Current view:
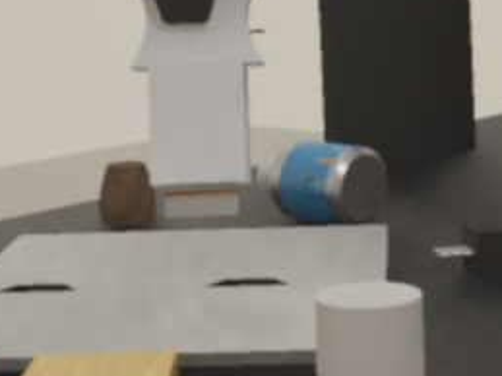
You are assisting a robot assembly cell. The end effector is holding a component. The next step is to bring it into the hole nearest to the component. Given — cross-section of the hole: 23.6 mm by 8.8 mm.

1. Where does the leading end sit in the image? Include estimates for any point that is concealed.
[203, 216]
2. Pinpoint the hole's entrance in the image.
[248, 282]
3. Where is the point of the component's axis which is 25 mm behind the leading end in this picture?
[200, 123]
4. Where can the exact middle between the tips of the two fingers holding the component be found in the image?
[190, 21]
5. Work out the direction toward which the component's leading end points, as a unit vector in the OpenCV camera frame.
[0.04, 0.98, -0.20]
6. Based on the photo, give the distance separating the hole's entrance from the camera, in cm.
44.2 cm
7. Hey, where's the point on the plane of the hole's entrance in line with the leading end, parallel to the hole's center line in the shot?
[205, 284]
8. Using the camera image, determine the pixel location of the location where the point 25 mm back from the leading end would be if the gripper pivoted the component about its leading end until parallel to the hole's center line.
[199, 124]
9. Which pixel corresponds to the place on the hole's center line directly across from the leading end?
[245, 214]
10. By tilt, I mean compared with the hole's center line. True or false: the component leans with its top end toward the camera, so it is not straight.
False
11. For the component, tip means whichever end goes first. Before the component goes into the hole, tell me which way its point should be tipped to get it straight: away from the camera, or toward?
Away
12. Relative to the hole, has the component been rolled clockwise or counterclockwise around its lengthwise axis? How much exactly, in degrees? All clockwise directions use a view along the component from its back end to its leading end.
2° counterclockwise
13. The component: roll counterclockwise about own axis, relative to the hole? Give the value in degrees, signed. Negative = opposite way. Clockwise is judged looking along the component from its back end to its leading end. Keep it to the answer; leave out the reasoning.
+2
